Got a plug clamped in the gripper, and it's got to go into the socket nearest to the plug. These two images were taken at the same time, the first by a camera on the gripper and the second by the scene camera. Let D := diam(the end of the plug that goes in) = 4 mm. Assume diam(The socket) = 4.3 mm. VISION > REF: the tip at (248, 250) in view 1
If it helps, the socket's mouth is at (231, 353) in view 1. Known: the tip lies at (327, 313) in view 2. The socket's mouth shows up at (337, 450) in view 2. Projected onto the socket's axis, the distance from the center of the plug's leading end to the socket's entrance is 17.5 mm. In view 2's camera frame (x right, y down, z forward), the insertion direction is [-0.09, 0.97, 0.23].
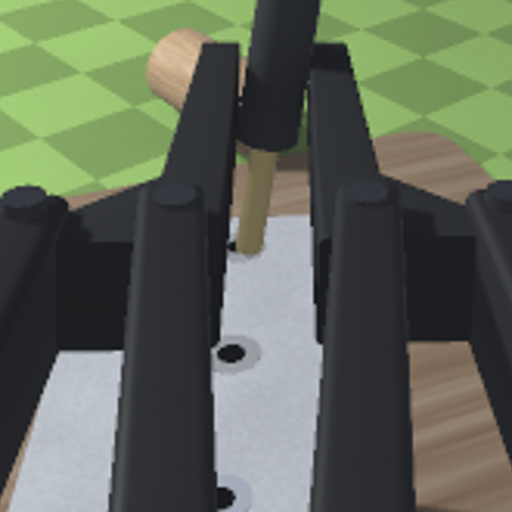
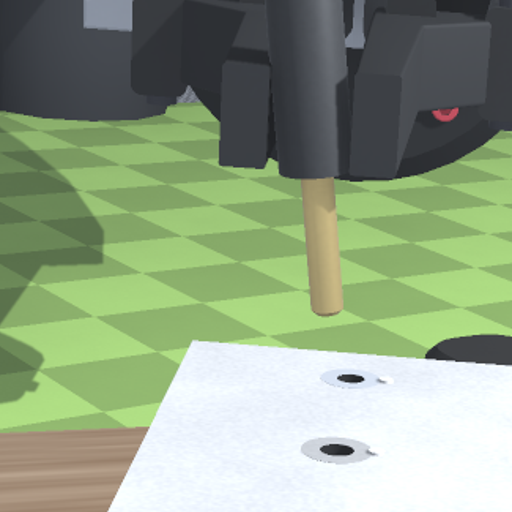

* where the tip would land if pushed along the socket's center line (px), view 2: (318, 447)
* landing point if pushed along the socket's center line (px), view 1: (247, 355)
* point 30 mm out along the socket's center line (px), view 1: (232, 171)
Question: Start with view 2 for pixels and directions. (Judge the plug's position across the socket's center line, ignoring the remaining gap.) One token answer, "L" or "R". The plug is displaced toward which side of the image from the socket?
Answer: L
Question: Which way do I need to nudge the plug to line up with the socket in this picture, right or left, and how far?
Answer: Right, 2 mm
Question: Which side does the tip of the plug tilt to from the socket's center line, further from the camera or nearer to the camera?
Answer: further
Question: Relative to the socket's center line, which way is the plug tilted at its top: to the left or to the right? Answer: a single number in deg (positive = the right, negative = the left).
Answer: -8
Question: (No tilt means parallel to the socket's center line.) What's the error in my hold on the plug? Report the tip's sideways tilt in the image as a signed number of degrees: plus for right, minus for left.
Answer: 8°
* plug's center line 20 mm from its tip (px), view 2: (315, 153)
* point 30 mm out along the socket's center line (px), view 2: (353, 216)
